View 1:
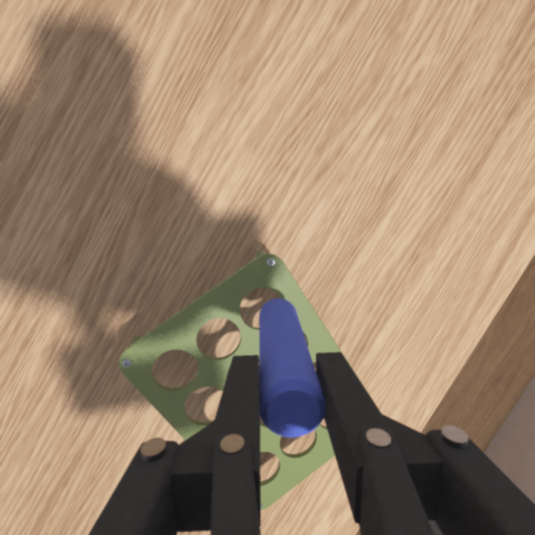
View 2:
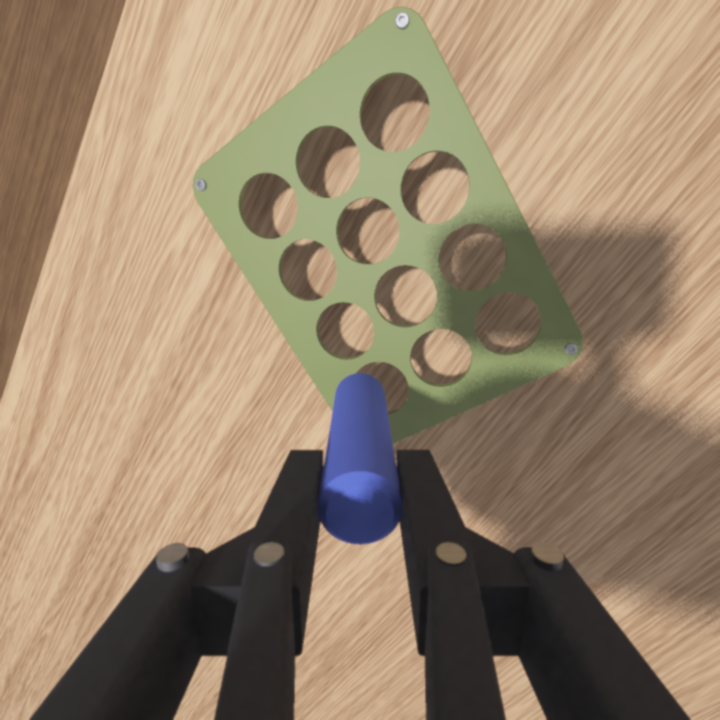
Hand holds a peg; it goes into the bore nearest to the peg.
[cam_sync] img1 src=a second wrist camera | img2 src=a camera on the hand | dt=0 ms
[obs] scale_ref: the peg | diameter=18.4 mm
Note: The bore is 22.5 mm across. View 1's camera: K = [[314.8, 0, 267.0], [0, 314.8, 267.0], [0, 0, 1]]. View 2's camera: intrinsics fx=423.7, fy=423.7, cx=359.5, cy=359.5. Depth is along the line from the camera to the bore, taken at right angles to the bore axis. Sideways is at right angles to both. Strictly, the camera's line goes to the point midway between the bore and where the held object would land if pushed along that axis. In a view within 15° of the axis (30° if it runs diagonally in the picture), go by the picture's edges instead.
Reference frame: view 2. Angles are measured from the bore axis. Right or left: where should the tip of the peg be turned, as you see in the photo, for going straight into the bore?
right
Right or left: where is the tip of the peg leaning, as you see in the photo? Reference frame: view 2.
left
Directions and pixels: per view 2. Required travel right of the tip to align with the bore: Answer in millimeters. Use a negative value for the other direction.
+6
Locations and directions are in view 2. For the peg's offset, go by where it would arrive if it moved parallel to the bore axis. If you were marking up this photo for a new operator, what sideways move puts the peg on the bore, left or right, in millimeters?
Right, 6 mm
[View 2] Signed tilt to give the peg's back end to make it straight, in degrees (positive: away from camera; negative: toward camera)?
+6.0°
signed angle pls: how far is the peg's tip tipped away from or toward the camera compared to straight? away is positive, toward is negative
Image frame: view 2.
+6.0°
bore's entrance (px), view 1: (261, 309)
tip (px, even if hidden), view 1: (277, 314)
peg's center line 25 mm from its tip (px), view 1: (281, 337)
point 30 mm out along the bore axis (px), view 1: (275, 331)
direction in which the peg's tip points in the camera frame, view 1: [-0.03, -0.23, 0.97]
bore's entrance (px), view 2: (380, 389)
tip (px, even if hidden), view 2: (360, 394)
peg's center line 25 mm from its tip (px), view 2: (360, 423)
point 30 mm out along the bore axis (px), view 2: (366, 423)
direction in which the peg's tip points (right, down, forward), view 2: [0.00, -0.28, 0.96]
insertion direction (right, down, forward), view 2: [0.19, -0.30, 0.93]
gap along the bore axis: 9 mm
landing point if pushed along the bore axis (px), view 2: (364, 386)
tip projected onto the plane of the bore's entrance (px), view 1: (273, 309)
